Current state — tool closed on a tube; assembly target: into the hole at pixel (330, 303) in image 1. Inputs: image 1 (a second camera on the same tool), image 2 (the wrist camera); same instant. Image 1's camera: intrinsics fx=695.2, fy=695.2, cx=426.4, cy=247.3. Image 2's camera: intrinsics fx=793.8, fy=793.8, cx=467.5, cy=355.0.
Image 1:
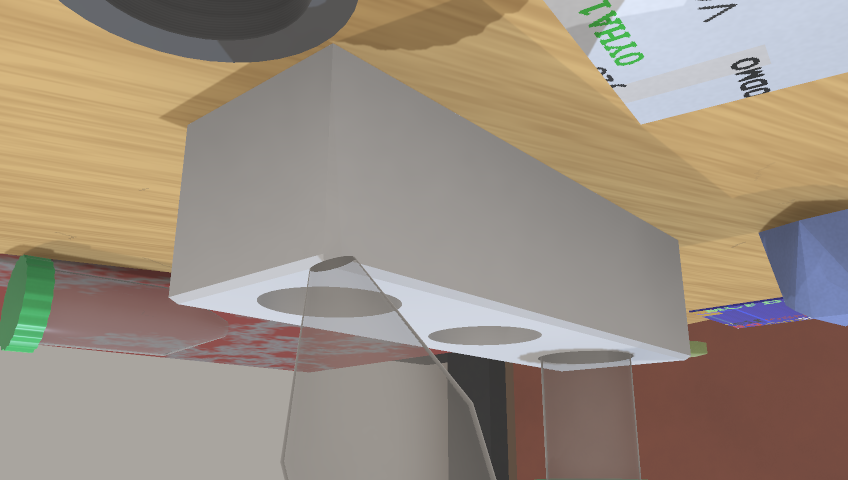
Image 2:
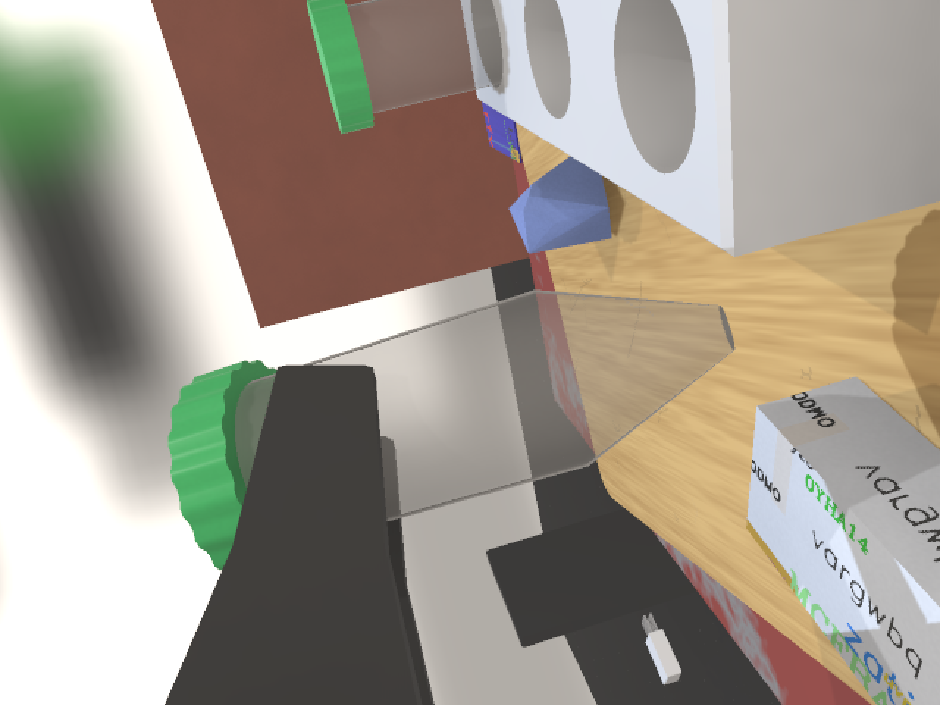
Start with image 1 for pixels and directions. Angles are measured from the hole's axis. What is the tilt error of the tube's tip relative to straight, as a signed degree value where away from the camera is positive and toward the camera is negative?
-2°
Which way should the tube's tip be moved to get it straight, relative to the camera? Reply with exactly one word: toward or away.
away
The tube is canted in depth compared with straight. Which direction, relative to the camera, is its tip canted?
Toward the camera
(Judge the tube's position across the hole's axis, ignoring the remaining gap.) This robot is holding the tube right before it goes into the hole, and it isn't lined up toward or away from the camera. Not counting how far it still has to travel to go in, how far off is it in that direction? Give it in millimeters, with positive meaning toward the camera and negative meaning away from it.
+36.4 mm
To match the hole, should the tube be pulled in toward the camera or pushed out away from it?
Pushed out
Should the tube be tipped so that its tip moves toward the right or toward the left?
Its tip should move toward the right.
